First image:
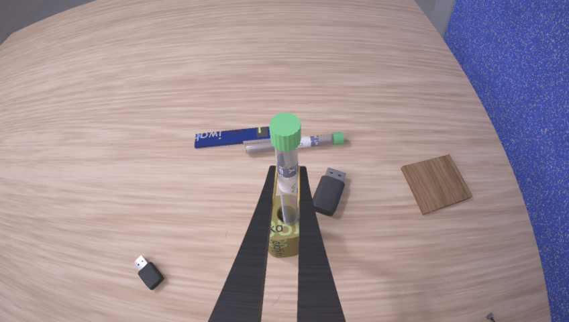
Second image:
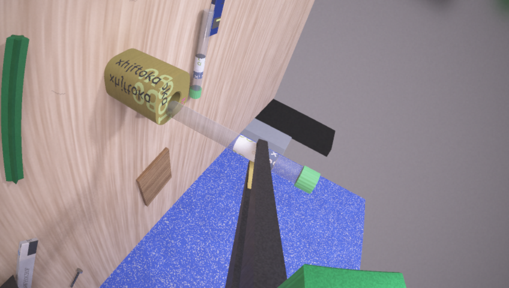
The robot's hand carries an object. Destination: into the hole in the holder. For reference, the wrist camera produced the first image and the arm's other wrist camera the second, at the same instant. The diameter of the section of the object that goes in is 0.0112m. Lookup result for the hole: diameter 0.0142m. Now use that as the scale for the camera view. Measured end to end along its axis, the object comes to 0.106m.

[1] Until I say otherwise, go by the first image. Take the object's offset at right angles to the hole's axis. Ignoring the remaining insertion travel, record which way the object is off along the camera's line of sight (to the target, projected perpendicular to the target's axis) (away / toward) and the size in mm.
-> Toward, 5 mm

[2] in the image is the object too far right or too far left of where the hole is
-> too far right
